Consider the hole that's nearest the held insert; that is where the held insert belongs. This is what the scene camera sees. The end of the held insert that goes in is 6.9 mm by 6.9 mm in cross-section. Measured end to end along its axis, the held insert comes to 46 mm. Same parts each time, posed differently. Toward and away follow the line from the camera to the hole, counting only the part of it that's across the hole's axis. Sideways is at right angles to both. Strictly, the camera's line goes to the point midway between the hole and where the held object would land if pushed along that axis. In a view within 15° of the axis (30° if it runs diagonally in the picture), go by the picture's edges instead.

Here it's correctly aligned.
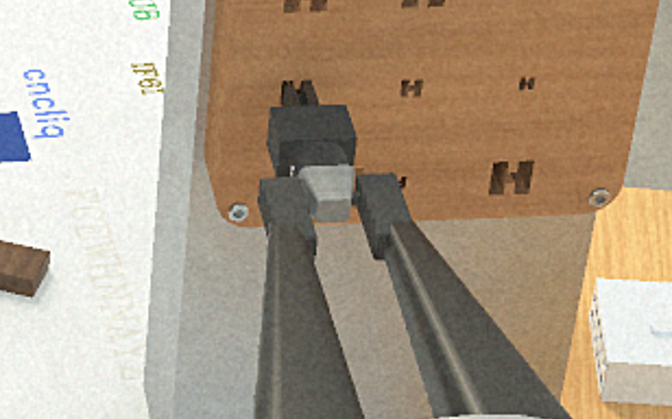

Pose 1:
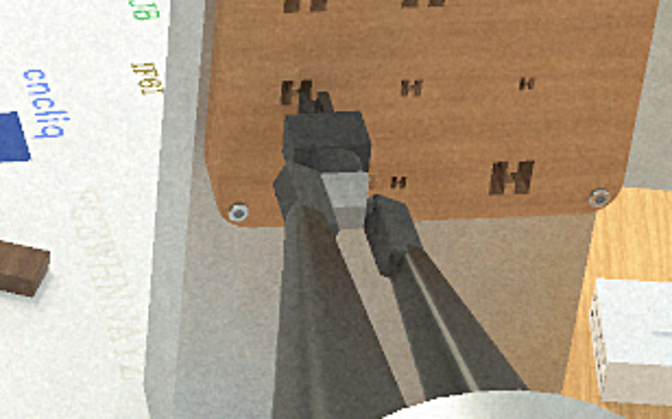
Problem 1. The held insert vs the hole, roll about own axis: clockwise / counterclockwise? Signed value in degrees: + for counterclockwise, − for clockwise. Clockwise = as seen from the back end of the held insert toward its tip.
1
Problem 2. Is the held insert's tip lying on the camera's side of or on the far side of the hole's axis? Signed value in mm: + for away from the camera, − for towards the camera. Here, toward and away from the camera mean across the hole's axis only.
3
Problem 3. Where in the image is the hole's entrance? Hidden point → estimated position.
(295, 92)
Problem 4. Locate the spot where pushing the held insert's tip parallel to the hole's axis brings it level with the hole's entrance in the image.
(311, 99)
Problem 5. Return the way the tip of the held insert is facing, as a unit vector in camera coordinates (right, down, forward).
[-0.02, -0.62, 0.78]

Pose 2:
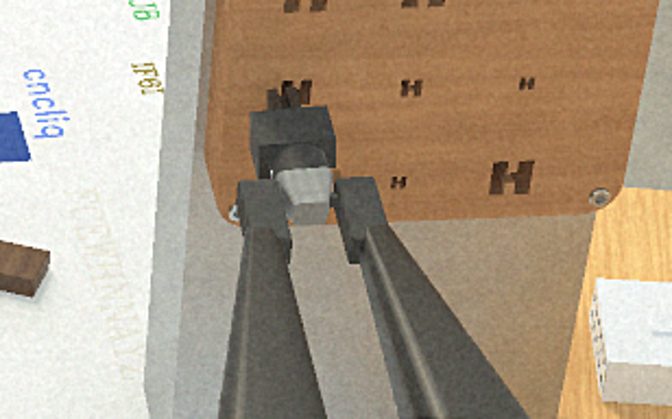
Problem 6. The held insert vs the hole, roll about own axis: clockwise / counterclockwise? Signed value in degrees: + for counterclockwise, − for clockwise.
4
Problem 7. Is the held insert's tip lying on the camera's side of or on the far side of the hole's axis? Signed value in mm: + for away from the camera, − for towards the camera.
-2
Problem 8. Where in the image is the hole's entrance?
(295, 92)
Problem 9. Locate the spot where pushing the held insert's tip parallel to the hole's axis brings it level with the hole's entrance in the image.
(278, 91)
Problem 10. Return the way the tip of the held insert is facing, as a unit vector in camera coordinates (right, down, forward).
[0.00, -0.62, 0.78]

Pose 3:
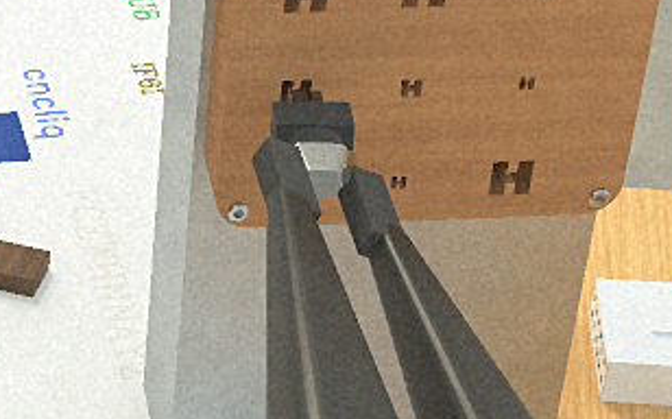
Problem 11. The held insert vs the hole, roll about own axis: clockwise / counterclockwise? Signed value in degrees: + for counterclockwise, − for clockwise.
0
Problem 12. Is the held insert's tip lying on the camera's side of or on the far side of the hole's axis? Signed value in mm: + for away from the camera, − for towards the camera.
2
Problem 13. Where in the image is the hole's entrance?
(295, 92)
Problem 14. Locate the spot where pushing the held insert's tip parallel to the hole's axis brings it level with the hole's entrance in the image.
(303, 96)
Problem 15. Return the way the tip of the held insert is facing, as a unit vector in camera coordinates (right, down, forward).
[0.10, -0.46, 0.88]

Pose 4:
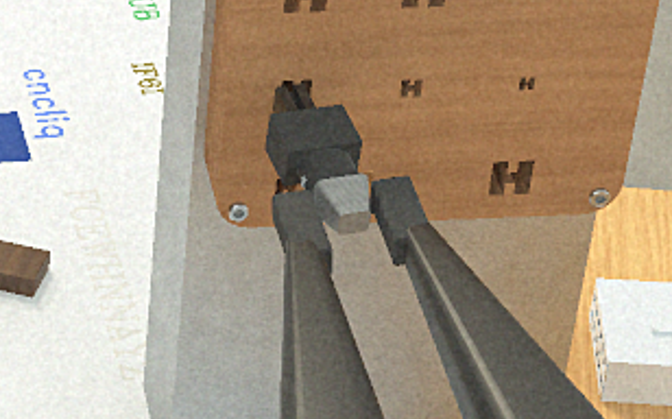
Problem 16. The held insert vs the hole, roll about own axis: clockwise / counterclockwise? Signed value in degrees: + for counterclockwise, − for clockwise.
0
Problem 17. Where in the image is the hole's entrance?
(295, 92)
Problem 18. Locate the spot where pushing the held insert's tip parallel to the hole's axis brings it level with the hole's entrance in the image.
(286, 93)
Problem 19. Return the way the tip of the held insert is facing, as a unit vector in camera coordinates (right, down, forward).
[-0.19, -0.69, 0.70]

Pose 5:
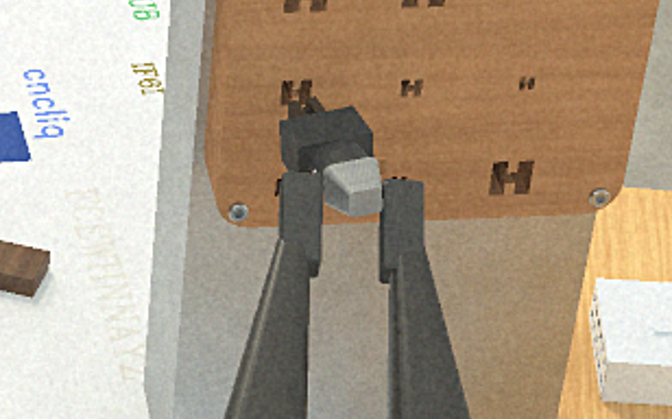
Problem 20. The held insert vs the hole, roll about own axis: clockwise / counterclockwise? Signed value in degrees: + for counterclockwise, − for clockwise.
6
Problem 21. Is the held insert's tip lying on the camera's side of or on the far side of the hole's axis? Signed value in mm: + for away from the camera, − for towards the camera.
0
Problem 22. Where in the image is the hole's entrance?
(295, 92)
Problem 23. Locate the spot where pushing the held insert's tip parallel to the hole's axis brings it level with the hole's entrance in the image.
(295, 92)
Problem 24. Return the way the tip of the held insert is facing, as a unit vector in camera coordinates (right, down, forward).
[-0.14, -0.51, 0.85]

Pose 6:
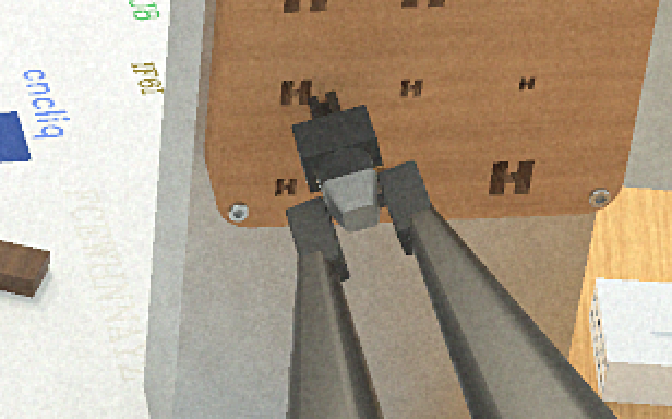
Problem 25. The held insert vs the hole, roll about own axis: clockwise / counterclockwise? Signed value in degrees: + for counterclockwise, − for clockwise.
17
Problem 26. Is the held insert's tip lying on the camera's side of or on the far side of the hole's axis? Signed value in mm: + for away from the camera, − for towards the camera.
6
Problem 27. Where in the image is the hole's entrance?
(295, 92)
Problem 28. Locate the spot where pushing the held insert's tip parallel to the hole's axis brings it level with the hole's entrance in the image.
(322, 104)
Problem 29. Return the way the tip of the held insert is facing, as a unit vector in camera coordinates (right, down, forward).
[-0.02, -0.62, 0.78]
